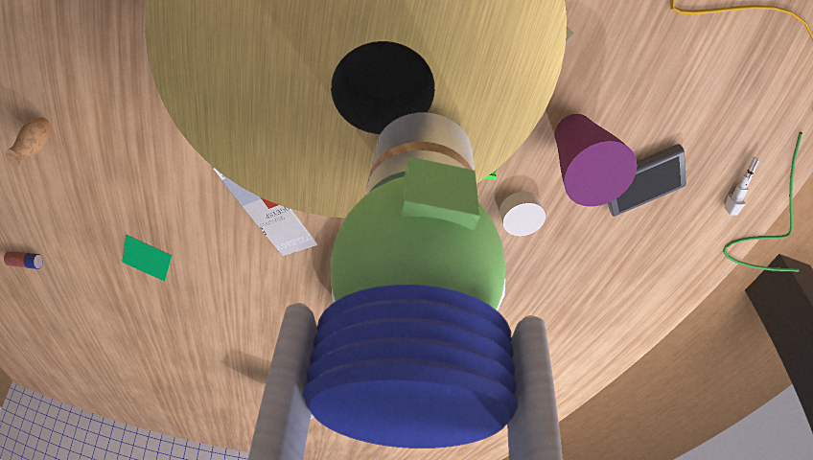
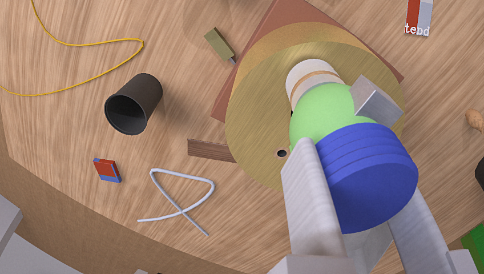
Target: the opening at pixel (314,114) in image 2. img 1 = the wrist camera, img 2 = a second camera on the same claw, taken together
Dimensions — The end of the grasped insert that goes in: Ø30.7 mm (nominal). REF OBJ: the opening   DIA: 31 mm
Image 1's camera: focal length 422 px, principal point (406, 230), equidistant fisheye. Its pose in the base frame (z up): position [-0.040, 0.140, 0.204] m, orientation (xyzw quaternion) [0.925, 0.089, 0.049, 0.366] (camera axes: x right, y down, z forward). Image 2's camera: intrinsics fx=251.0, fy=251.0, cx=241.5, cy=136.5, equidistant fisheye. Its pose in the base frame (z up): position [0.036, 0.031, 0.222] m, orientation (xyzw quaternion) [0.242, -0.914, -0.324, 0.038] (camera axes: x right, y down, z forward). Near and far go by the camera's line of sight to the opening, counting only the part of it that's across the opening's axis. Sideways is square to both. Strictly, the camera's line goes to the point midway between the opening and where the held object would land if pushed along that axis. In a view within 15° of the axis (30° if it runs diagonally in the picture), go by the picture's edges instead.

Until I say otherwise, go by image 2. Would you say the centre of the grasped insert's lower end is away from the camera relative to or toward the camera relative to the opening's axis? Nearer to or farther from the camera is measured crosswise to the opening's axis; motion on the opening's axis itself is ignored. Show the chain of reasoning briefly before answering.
Image 2: tip at (311, 82), opening at (314, 114)
Image 1: tip at (423, 152), opening at (382, 90)
Let g be the gap along the axis, d the offset away from image 2's camera, and s the offset to the right in image 2
s ≈ 3.9 mm
In image 2 it looks -18.3 mm out along the axis: 0.56 g + 0.83 d - 0.02 s = -18.3
In image 1 it looks 19.2 mm out along the axis: 0.41 g - 0.65 d + 0.64 s = 19.2
Solving: g = 2.9 mm, d = -23.9 mm
Final answer: toward
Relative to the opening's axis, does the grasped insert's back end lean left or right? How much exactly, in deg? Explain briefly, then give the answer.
Tip at (311, 82)
50 mm back along its center line: (338, 136)
If it were straight, that would be at (328, 135)
The difference has a component of 9.2 px right
At about 2.37 px/mm, that's 9.2 / 2.37 = 3.9 mm
Its back end leans asin(3.9 / 50) = 4° that way, so its tip points left
Final answer: 4 degrees right
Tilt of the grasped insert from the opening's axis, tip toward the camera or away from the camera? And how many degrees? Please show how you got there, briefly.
If it were straight, the grasped insert would be seen about 27° from end-on
It's seen about 30° from end-on
Its back end leans 30 - 27 = 3° away from the camera, so its tip points toward the camera
Final answer: 3 degrees toward
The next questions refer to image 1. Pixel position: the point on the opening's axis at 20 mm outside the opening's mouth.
(381, 121)
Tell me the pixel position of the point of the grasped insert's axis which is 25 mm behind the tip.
(421, 203)
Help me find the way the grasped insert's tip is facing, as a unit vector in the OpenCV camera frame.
[0.06, -0.70, 0.71]
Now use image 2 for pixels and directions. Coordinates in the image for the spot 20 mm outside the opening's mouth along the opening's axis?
(319, 133)
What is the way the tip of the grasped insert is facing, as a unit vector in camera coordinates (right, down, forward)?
[0.00, -0.62, 0.79]
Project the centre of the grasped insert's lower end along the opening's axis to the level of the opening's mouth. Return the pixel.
(310, 80)
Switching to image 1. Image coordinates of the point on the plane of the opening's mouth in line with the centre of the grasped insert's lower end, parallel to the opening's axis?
(423, 147)
